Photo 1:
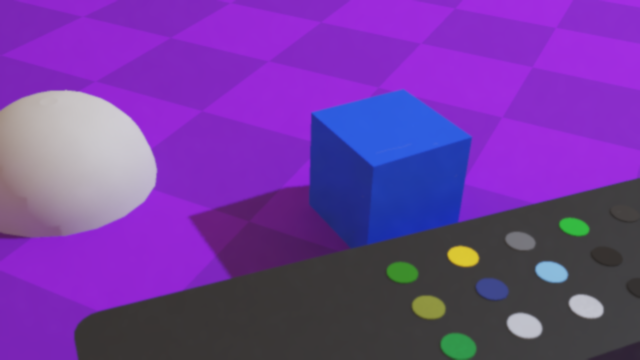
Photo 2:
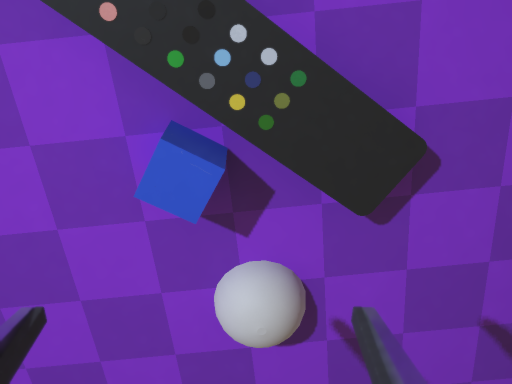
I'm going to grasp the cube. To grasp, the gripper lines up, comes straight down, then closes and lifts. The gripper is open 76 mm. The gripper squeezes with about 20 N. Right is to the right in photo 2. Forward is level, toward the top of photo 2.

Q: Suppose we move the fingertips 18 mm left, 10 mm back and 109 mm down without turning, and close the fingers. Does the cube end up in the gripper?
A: Yes.

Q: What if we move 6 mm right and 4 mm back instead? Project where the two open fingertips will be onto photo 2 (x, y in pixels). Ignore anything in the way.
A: (73, 325) and (373, 325)

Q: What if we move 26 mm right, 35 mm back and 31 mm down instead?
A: (179, 333) and (395, 332)

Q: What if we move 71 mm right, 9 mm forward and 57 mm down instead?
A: (305, 185) and (510, 187)

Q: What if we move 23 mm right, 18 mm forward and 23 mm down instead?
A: (150, 205) and (418, 207)

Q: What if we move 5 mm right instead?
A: (68, 312) and (372, 312)

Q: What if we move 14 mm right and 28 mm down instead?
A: (132, 251) and (377, 252)

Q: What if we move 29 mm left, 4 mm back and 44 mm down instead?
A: (16, 237) and (238, 238)
